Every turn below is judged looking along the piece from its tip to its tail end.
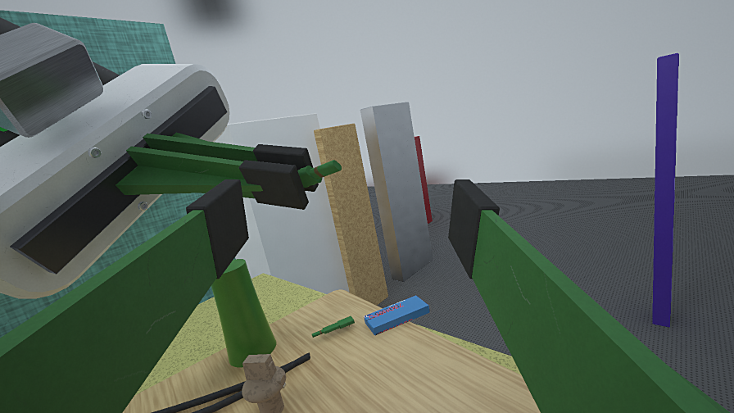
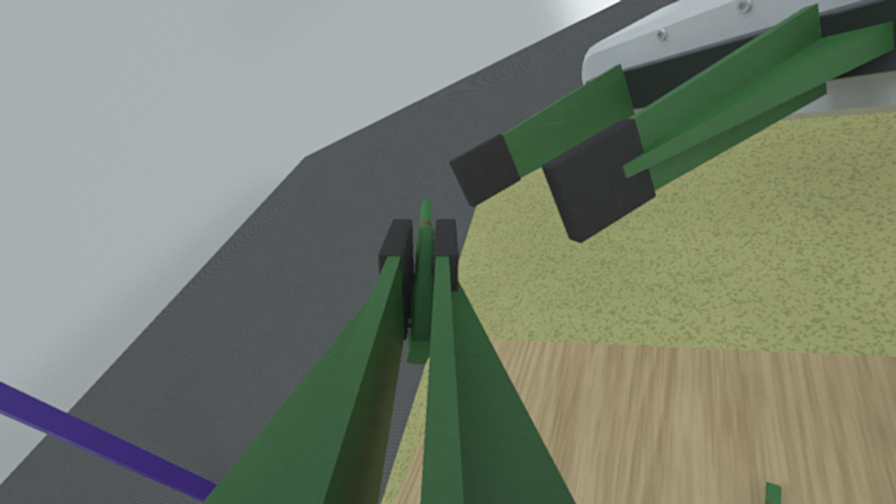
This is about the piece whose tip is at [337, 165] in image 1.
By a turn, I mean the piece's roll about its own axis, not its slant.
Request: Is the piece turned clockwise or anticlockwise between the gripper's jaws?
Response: anticlockwise

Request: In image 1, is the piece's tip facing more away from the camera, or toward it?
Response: toward
